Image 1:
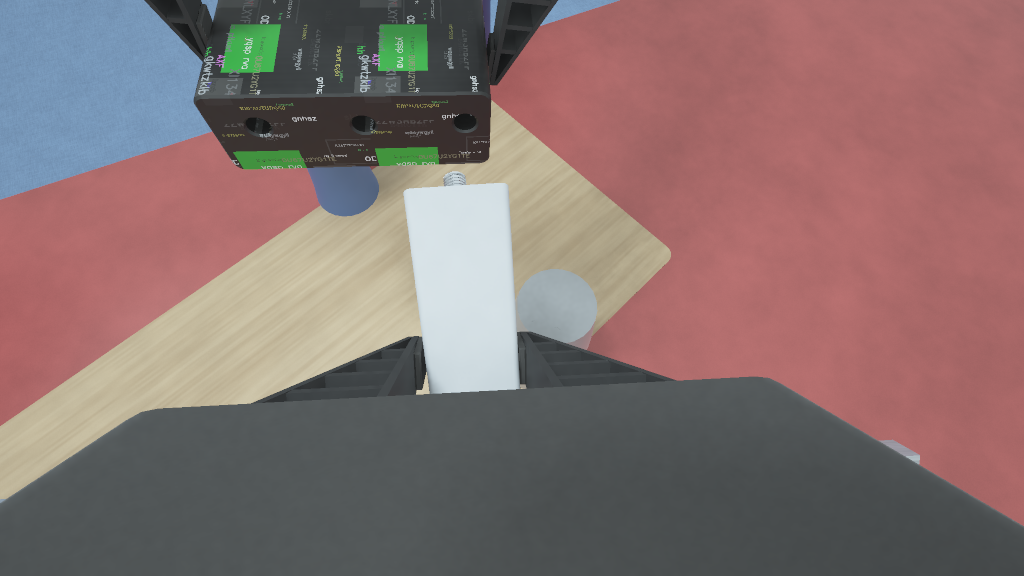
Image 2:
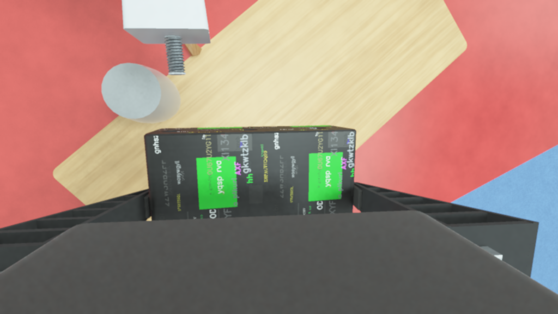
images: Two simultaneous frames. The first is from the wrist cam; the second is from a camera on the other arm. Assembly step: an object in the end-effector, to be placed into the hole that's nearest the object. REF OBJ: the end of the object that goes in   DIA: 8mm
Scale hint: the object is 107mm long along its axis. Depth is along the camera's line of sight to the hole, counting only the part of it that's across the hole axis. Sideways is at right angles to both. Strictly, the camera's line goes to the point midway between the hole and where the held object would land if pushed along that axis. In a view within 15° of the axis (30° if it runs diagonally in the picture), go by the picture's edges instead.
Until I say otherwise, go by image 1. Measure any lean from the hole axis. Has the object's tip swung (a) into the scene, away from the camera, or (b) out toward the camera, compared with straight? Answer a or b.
a
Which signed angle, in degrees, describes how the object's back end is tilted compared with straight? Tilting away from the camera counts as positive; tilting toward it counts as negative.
-2°
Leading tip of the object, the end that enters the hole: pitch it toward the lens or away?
Toward the lens
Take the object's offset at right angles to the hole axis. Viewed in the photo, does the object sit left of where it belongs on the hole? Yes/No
Yes
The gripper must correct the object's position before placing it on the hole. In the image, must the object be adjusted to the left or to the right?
To the right
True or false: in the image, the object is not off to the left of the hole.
False
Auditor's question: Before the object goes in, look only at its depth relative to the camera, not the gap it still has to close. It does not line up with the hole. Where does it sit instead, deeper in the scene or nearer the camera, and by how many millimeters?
Nearer the camera, 1.6 mm
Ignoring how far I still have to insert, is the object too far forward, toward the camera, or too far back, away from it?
It's too far forward.
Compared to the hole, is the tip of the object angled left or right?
Left.
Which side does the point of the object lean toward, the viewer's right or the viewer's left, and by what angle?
The viewer's left, 2°
